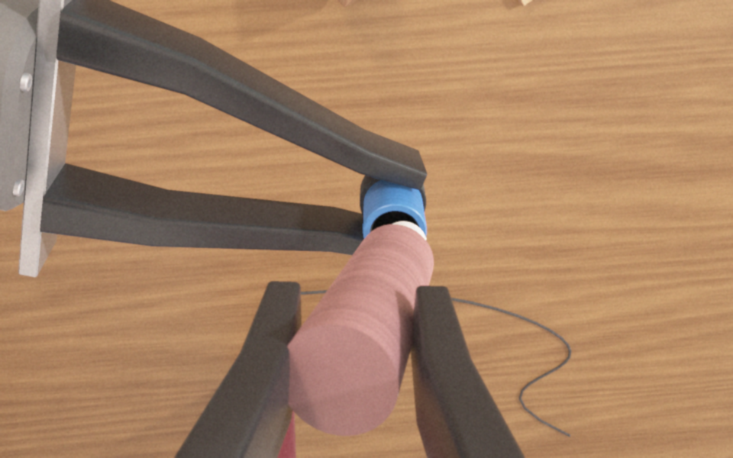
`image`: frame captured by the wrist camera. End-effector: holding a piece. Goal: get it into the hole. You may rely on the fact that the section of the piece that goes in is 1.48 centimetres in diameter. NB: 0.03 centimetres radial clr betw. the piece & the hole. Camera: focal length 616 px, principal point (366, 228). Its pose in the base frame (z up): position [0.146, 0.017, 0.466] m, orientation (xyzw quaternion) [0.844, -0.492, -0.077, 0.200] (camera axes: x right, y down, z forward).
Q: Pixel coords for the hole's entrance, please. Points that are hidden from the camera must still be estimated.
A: (394, 232)

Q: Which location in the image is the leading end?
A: (403, 243)

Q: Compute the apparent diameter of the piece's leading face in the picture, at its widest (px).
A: 44 px

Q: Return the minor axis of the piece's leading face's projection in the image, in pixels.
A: 41 px

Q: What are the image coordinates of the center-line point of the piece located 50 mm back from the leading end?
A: (376, 300)

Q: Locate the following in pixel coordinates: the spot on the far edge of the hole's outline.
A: (396, 252)

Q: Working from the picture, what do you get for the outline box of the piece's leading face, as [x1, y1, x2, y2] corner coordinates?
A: [382, 222, 425, 263]

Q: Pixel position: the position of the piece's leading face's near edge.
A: (403, 222)

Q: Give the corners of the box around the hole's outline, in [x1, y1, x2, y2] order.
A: [371, 212, 418, 252]

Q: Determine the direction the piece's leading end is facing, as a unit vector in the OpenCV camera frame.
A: [0.19, -0.26, 0.95]

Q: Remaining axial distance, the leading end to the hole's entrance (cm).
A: 0.6 cm

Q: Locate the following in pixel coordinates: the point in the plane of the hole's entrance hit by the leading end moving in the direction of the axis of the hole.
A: (403, 234)

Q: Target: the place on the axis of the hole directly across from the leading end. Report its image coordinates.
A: (395, 241)

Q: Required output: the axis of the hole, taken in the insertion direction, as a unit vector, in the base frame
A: [0.12, -0.01, -0.99]

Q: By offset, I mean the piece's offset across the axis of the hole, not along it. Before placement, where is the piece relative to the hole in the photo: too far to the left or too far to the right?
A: It's too far to the right.

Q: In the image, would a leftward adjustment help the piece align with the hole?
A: Yes

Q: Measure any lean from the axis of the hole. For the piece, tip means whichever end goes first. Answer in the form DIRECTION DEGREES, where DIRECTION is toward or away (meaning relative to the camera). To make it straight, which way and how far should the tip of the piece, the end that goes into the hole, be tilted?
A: toward 16

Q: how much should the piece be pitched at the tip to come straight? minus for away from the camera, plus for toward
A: +16°

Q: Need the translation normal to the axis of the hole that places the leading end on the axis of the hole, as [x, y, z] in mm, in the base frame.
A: [-0.8, 2.7, -0.1]

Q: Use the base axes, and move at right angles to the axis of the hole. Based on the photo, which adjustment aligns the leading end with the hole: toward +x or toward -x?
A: -x

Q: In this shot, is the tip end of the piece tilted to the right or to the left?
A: It's tilted to the right.

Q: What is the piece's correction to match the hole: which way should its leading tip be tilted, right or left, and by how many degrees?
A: Left, 9 degrees

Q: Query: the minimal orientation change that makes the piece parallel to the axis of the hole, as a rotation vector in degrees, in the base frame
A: [17, -7, 2]
